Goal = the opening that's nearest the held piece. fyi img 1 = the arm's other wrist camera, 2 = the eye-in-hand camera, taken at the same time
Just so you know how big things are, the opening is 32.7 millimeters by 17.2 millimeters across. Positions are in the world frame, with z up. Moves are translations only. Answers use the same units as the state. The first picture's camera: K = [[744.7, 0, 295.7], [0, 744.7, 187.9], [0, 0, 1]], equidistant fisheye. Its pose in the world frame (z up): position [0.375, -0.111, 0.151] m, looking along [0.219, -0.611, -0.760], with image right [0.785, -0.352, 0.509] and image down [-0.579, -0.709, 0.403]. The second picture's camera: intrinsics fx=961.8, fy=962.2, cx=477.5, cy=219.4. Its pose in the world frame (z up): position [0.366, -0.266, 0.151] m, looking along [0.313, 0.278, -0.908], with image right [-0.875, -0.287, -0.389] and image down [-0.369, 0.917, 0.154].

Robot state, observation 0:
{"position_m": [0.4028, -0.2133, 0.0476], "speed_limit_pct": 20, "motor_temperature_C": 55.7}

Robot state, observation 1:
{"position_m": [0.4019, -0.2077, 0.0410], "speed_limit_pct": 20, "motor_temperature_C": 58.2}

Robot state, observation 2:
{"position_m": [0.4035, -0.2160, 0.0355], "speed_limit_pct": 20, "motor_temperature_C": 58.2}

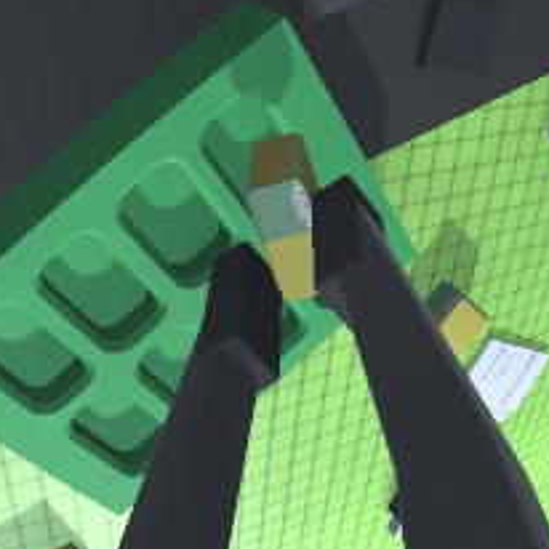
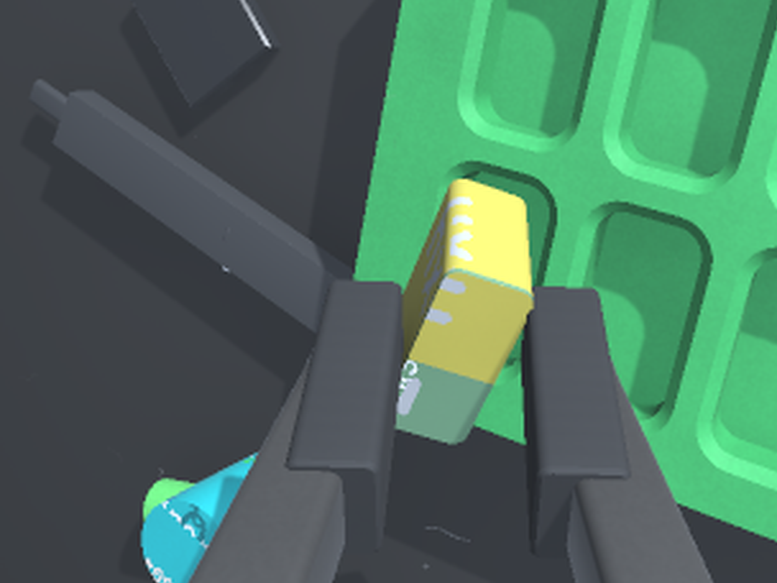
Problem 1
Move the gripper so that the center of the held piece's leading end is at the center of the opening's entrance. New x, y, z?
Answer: [0.4029, -0.2114, 0.0243]
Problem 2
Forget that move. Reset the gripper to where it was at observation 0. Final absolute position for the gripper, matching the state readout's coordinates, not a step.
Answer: [0.4028, -0.2133, 0.0476]
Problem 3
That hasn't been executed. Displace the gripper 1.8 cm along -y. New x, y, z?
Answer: [0.4035, -0.2340, 0.0355]
